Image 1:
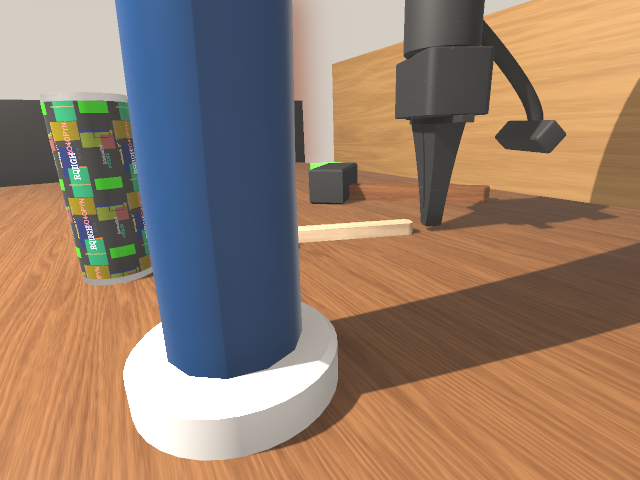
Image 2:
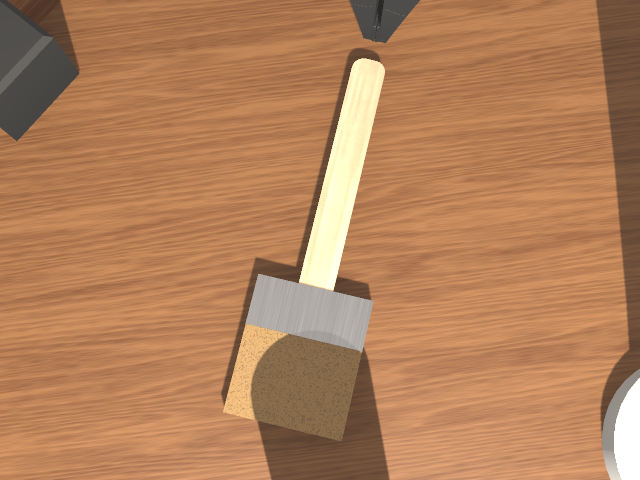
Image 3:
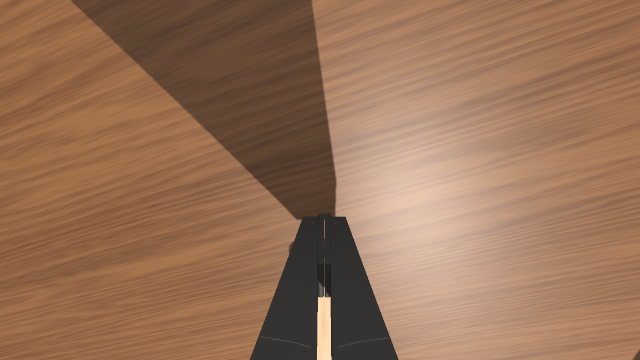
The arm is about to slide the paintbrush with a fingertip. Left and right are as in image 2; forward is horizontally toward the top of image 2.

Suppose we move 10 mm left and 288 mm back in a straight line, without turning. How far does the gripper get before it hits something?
About 15 mm
